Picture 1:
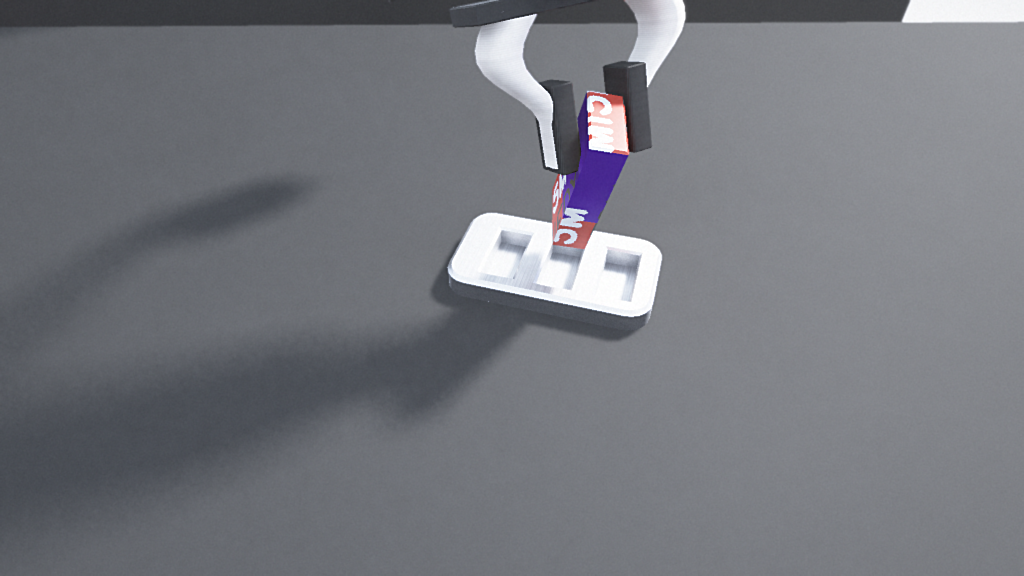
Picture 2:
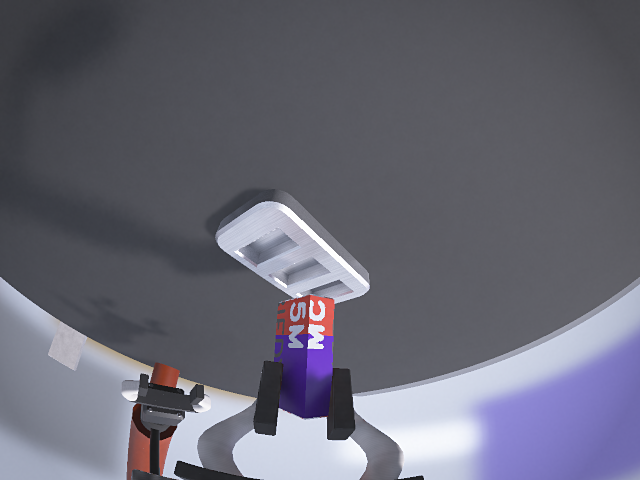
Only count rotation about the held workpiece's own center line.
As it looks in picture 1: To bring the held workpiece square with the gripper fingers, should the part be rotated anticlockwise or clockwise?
Anticlockwise
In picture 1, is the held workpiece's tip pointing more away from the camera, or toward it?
Away
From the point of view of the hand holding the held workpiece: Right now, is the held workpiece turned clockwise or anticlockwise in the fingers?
Clockwise
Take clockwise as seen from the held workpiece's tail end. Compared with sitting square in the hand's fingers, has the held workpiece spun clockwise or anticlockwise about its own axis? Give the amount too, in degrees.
Clockwise, 30.1°
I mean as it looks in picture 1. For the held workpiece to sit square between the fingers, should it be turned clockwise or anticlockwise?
Anticlockwise
